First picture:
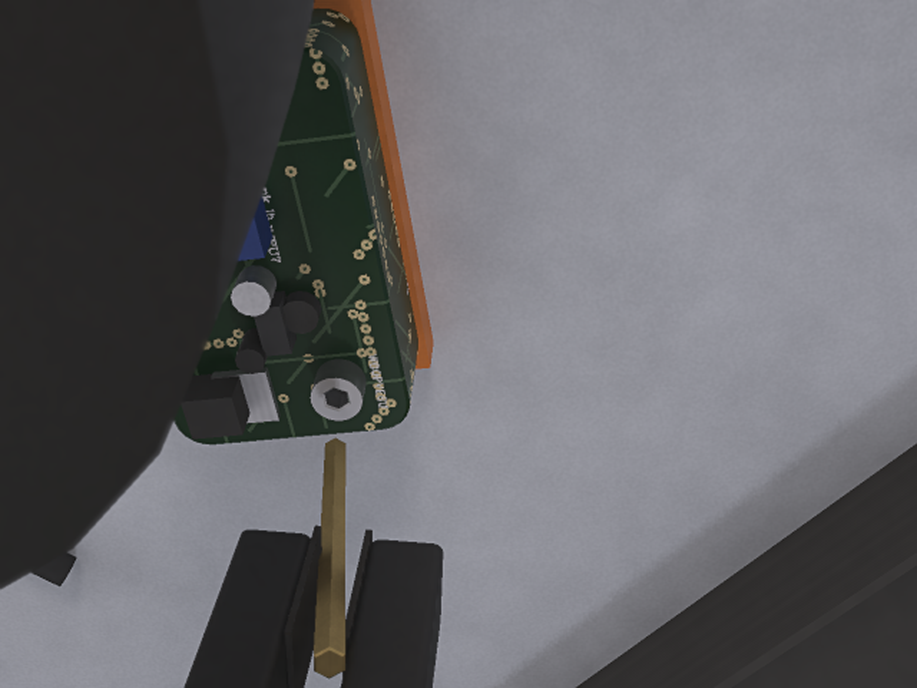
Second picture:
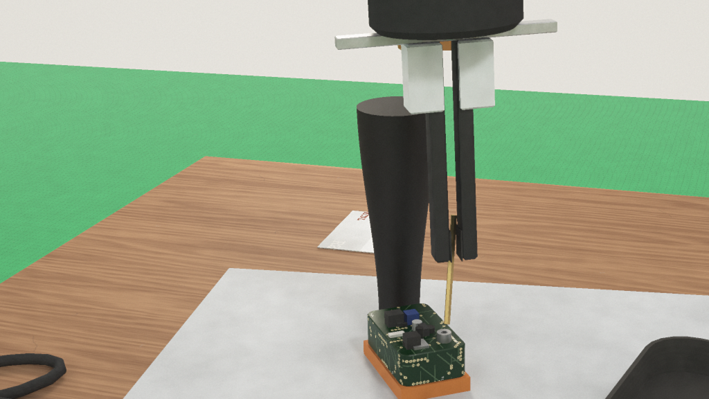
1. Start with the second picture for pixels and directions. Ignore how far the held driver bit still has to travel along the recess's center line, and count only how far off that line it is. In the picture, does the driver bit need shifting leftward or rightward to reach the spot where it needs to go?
It needs shifting leftward.
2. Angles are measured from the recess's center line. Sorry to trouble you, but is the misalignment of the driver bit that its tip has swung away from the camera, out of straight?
No
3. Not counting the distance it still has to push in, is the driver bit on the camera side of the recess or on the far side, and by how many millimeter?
On the camera side, 4.1 mm.
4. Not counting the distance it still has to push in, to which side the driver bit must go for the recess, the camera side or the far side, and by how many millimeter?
To the far side, 4.1 mm.
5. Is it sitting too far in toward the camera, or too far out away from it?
Too far in toward the camera
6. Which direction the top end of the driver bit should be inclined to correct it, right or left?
It should be inclined to the left.
